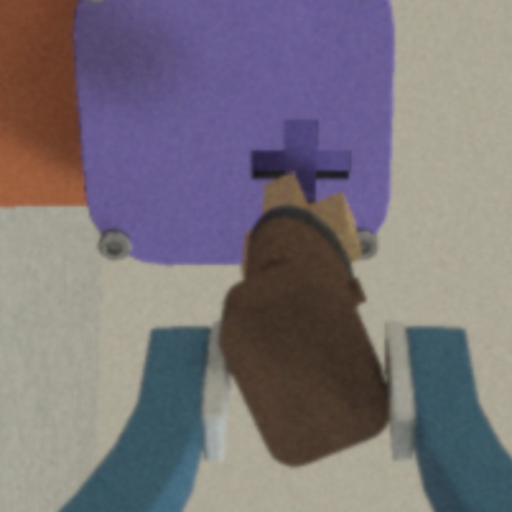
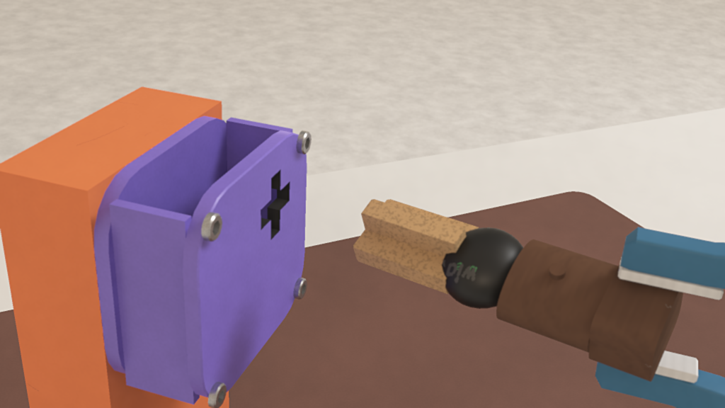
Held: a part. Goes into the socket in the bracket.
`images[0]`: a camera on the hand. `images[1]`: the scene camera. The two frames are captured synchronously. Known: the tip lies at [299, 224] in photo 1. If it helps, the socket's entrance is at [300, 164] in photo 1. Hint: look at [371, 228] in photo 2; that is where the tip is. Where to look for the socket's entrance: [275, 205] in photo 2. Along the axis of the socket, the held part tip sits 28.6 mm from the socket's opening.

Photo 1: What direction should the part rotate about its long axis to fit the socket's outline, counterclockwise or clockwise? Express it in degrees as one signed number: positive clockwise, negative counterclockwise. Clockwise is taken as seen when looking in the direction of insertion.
23

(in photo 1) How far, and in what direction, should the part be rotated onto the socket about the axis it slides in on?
23 degrees clockwise

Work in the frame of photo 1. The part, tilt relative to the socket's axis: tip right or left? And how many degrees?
1° left

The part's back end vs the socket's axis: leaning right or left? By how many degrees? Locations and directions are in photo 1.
1° right

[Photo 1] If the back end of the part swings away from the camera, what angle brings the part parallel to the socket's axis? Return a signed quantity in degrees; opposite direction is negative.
13

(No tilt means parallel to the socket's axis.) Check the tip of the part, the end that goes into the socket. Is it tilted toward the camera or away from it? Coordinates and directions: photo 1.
Away from it

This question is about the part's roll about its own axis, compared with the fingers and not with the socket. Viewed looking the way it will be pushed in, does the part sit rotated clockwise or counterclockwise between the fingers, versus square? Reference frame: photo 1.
counterclockwise

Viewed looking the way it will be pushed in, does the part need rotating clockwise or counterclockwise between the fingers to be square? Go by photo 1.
clockwise

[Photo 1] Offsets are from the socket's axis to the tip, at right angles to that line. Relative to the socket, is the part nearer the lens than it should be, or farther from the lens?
Nearer

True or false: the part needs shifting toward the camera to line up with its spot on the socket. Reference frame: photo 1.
False
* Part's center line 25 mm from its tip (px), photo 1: [301, 261]
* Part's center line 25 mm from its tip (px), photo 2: [455, 257]
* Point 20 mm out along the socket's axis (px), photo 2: [343, 219]
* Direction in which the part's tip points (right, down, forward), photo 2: [-0.84, -0.28, 0.46]
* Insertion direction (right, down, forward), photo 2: [-0.94, -0.20, 0.27]
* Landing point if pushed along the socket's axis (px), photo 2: [273, 207]
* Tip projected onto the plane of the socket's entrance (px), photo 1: [300, 157]

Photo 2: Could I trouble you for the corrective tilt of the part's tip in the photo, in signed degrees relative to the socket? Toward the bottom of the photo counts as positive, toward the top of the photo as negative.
+6°

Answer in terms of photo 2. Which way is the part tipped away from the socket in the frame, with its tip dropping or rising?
rising
